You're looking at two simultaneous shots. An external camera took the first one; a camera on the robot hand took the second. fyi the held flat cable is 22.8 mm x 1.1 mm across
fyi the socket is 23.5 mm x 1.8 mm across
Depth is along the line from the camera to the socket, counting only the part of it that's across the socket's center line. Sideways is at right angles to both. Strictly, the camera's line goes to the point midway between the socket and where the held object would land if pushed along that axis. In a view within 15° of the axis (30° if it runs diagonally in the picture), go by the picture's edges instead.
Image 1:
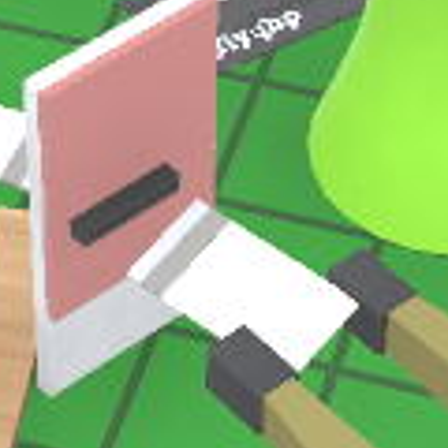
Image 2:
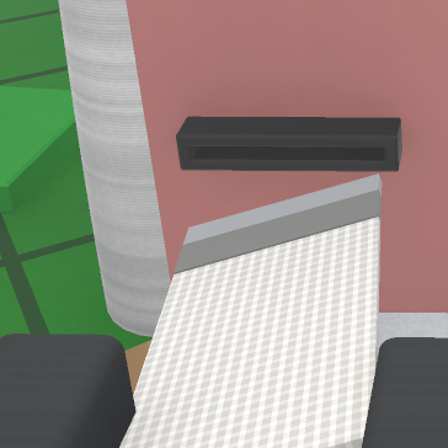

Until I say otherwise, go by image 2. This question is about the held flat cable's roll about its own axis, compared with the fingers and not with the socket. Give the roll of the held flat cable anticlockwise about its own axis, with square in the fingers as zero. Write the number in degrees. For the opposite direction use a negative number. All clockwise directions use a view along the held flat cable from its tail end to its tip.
15
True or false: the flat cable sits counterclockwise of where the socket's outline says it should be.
True.
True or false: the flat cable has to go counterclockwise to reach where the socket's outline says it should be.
False.
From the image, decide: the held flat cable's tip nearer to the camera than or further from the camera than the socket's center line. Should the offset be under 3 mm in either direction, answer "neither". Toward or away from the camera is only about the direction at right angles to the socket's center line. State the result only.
neither
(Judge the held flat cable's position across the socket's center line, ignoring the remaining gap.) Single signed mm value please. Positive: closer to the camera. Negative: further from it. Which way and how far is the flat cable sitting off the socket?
-1.5
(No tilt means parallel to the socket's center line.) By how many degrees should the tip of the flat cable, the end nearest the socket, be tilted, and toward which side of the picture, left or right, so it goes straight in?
4° to the right
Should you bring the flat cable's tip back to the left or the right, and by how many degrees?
The right, 4°
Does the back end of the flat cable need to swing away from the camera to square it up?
Yes
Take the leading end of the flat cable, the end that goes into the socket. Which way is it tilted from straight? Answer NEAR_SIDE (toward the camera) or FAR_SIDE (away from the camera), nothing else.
FAR_SIDE
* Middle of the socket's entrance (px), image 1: (133, 211)
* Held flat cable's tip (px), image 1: (162, 237)
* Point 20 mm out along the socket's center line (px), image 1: (194, 265)
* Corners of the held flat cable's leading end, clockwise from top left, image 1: (196, 198), (197, 201), (127, 276), (126, 273)
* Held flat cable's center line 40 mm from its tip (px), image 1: (303, 329)
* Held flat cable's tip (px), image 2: (285, 204)
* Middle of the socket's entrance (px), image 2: (287, 154)
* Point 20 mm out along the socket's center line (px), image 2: (251, 247)
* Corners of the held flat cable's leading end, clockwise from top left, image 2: (188, 227), (378, 173), (381, 181), (192, 235)
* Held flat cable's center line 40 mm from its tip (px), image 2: (243, 429)
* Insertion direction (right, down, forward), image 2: [0.02, -0.44, 0.90]
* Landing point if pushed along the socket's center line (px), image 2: (298, 169)
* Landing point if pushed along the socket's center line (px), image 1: (137, 215)
